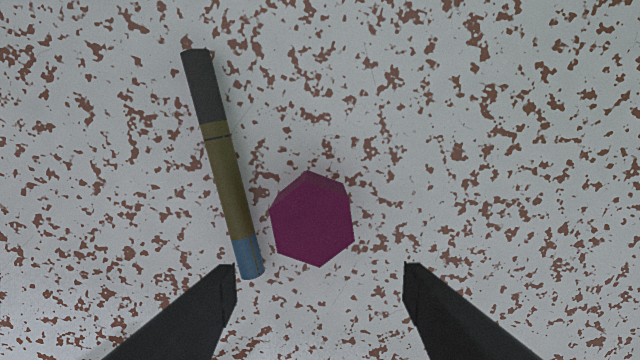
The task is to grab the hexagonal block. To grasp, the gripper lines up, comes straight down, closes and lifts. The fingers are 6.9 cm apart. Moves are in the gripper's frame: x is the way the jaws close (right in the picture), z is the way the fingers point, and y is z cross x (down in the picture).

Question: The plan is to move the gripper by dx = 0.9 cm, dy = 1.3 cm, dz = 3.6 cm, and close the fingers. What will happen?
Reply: The fingers miss it, and close on air.
